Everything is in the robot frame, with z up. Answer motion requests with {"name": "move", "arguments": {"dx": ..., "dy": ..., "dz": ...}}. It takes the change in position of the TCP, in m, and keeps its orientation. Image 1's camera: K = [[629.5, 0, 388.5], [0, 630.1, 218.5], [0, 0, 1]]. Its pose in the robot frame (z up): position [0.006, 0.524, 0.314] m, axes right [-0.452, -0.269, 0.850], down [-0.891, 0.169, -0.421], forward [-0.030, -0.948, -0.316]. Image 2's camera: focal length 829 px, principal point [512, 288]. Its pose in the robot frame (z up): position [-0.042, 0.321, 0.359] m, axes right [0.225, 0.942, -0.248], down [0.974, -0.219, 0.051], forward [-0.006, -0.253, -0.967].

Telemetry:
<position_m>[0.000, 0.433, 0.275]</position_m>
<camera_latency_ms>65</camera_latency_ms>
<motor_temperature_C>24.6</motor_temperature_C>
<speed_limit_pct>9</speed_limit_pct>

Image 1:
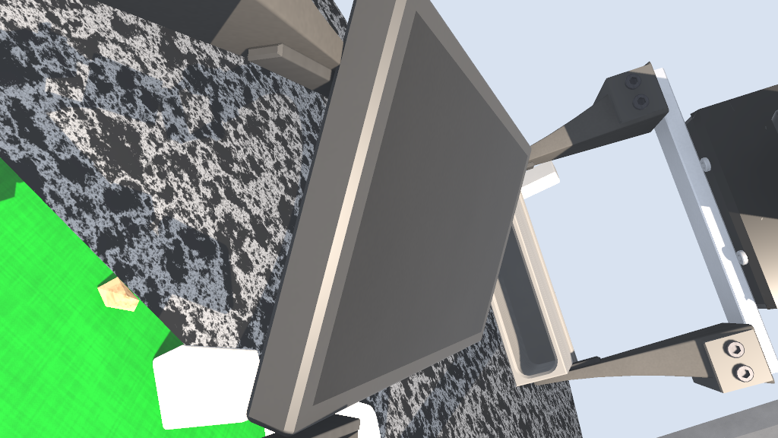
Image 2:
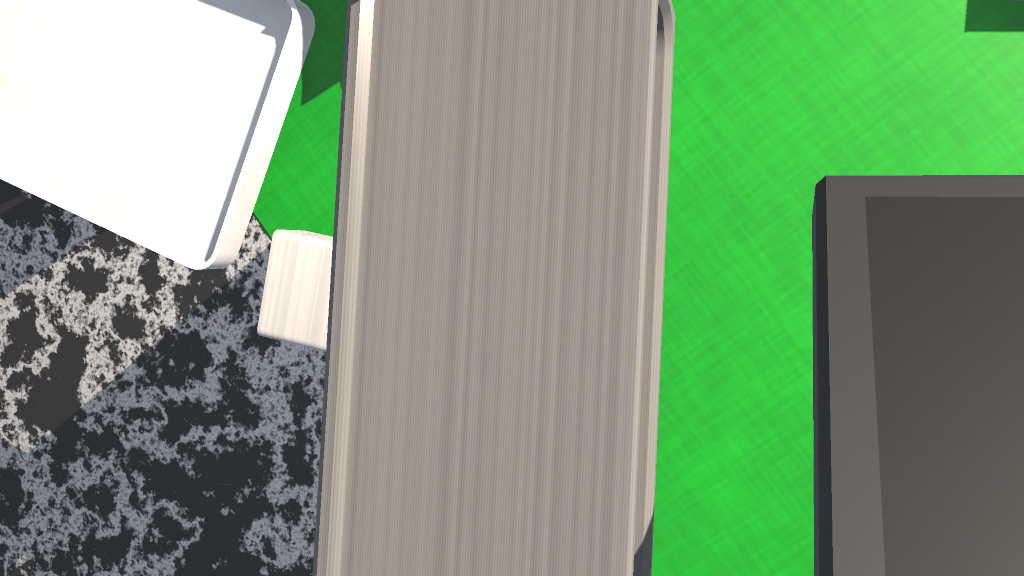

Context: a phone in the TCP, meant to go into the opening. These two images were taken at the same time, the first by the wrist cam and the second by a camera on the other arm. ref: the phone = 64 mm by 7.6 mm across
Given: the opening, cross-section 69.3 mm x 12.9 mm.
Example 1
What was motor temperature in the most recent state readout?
24.6 C

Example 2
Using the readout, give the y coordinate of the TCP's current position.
0.433 m

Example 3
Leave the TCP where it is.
{"name": "move", "arguments": {"dx": 0.000, "dy": 0.000, "dz": 0.000}}

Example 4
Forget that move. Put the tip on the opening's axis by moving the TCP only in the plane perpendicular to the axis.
{"name": "move", "arguments": {"dx": -0.009, "dy": 0.003, "dz": -0.003}}
